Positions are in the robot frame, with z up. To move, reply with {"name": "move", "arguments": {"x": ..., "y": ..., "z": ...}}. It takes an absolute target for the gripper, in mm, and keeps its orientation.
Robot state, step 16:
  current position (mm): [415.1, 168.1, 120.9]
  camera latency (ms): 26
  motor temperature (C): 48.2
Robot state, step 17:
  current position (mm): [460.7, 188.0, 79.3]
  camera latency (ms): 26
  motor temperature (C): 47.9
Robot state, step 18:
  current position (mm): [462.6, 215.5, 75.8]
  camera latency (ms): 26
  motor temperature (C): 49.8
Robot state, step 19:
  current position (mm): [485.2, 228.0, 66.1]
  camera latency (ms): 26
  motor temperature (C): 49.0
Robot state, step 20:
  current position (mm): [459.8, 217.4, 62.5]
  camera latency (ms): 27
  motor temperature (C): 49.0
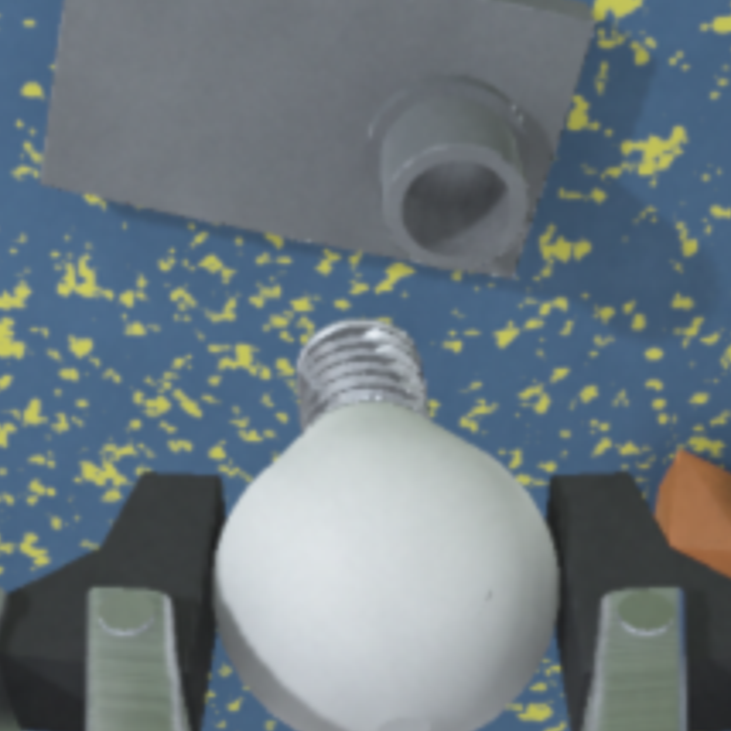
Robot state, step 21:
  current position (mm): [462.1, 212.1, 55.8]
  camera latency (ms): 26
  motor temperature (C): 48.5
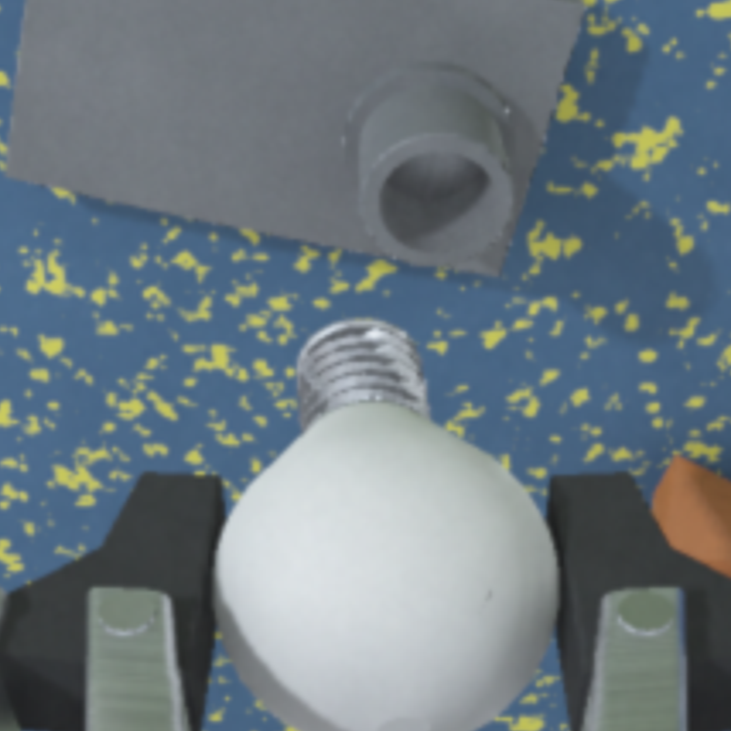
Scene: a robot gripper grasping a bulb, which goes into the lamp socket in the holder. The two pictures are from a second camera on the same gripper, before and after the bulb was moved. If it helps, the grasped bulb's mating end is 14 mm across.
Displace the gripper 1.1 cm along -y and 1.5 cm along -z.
{"name": "move", "arguments": {"x": 462.1, "y": 201.1, "z": 40.8}}
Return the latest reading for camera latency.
26 ms
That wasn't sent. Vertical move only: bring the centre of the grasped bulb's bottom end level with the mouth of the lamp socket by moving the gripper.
{"name": "move", "arguments": {"x": 462.1, "y": 212.1, "z": 33.2}}
